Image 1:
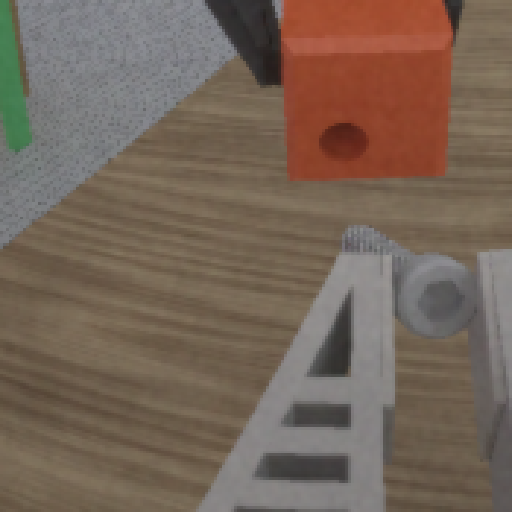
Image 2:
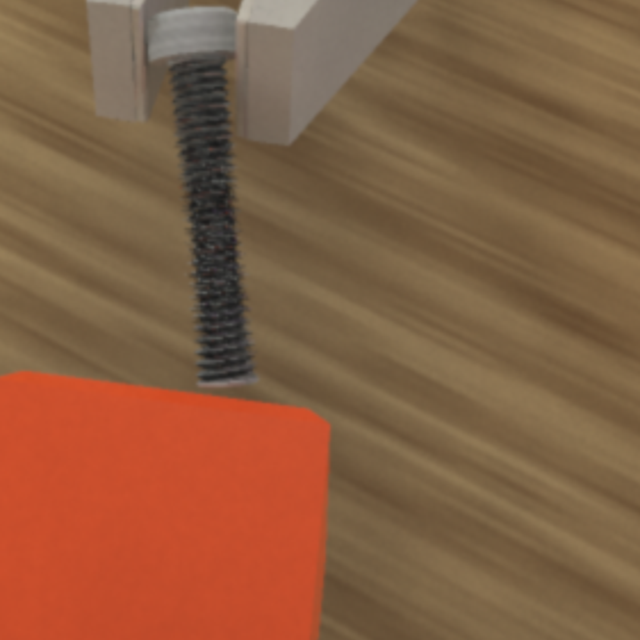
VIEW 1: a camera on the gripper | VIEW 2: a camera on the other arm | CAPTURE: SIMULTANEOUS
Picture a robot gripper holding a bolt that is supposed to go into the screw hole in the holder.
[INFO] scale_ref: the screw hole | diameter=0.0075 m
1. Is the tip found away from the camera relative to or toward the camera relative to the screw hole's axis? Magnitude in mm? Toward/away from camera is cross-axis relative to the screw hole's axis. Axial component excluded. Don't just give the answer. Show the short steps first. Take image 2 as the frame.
Image 2: tip at (228, 384), screw hole at (221, 481)
Image 1: tip at (359, 243), screw hole at (343, 142)
Let g be the gap along the axis, d the offset away from image 2's camera, and s the offset to the right in image 2
s ≈ -0.7 mm
In image 2 it looks 8.6 mm out along the axis: 0.93 g - 0.36 d = 8.6
In image 1 it looks 15.2 mm out along the axis: 0.59 g + 0.81 d + 0.04 s = 15.2
Solving: g = 12.9 mm, d = 9.4 mm
So: away, 9.4 mm

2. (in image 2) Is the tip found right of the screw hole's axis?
no

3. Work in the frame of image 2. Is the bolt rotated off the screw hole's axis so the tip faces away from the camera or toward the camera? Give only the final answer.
away

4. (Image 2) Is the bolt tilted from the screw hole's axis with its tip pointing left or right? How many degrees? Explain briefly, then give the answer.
Tip at (228, 384)
30 mm back along its center line: (197, 67)
If it were straight, that would be at (266, 124)
The difference has a component of 72.3 px left
At about 9.8 px/mm, that's 72.3 / 9.8 = 7.4 mm
Its rear end leans asin(7.4 / 30) = 14° that way, so its tip points right
So: right, 14 deg
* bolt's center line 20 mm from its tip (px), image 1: (399, 272)
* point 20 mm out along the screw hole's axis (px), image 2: (252, 268)
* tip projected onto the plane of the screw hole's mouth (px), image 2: (208, 520)
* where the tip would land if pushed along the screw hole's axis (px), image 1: (354, 189)

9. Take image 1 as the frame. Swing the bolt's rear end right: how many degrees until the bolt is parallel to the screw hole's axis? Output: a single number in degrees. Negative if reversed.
-13

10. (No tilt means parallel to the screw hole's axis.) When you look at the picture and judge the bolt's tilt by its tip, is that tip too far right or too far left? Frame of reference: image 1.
The tip is too far left.

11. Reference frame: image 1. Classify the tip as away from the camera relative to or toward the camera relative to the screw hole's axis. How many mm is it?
away, 9.5 mm
